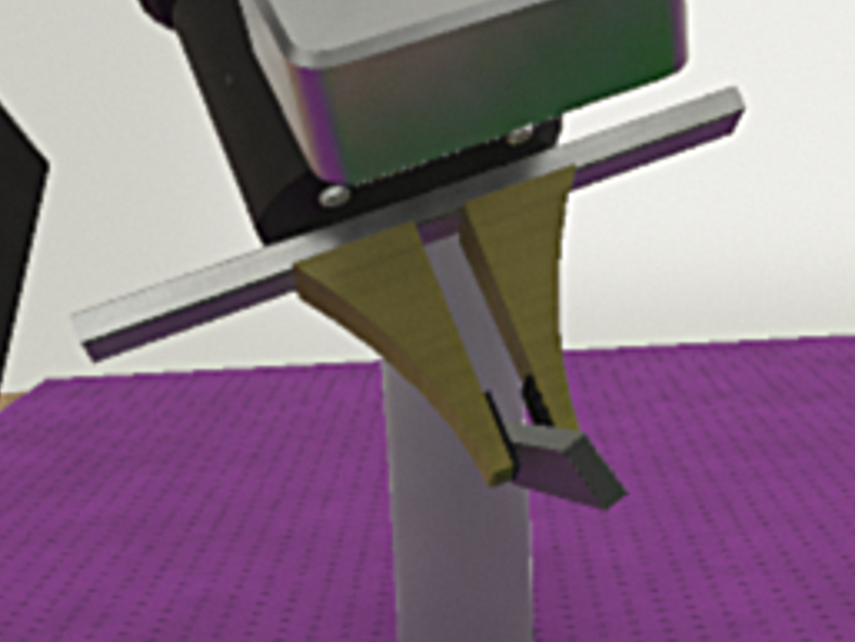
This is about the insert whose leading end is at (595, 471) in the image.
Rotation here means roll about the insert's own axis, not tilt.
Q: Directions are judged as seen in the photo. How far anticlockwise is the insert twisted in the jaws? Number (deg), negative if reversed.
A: +16
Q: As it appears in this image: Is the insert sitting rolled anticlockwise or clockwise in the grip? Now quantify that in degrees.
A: anticlockwise, 16°
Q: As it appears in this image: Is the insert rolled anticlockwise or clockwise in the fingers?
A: anticlockwise
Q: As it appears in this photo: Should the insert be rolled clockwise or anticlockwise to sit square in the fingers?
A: clockwise
